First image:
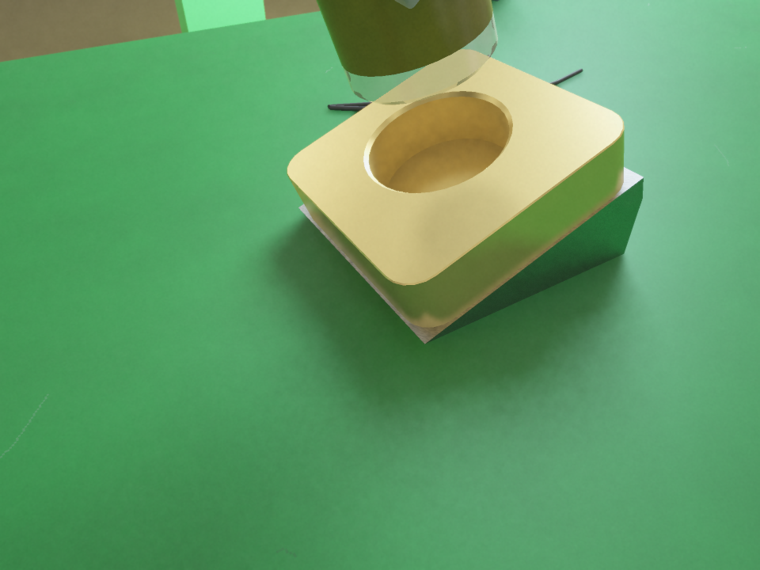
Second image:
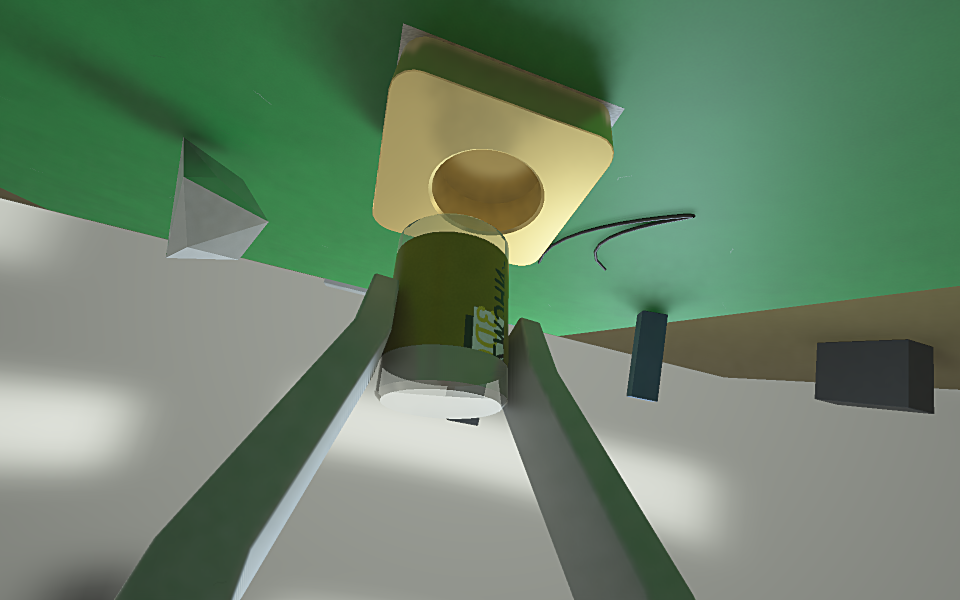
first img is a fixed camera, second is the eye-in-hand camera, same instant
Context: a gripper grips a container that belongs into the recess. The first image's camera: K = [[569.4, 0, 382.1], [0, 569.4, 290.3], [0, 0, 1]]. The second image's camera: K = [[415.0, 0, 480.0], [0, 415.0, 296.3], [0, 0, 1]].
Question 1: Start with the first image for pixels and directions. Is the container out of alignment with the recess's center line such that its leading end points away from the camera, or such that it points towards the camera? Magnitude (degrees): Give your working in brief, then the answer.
If it were straight, the container would be seen about 60° from end-on
It's seen about 66° from end-on
Its rear end leans 66 - 60 = 6° away from the camera, so its leading end points towards the camera
=> 6° towards
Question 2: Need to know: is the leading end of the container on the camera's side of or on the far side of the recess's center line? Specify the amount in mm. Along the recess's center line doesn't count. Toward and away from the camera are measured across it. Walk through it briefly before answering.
The first image: leading end at (423, 65), recess at (435, 138)
The second image: leading end at (454, 245), recess at (485, 197)
Let g be the gap along the axis, d the offset away from the first image's camera, and s the offset to the right in the first image
s ≈ 2.8 mm
In the first image it looks 20.7 mm out along the axis: 0.81 g + 0.59 d - 0.01 s = 20.7
In the second image it looks -9.9 mm across the axis (right is positive): 0.77 d - 0.63 s = -9.9
Solving: g = 33.3 mm, d = -10.6 mm
=> 10.6 mm to the camera's side
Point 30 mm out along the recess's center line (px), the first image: (412, 61)
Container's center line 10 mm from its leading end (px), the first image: (413, 32)
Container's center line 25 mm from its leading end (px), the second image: (449, 300)
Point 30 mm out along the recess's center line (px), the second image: (479, 249)
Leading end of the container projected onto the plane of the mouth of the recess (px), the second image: (464, 186)
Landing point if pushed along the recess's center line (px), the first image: (448, 154)
